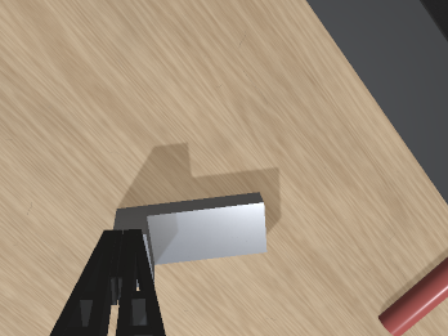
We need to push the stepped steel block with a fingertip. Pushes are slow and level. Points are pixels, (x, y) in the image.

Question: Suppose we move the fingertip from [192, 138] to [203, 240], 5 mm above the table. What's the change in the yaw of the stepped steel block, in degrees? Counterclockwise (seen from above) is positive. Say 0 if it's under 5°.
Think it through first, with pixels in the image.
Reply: In the image, it goes mostly down.
The center of mass is at [178, 235]. Projected to the push's height, it's at [177, 229].
The push's line passes right of the center of mass.
Pushing down, right of the center of mass, turns it clockwise.
Answer: -35
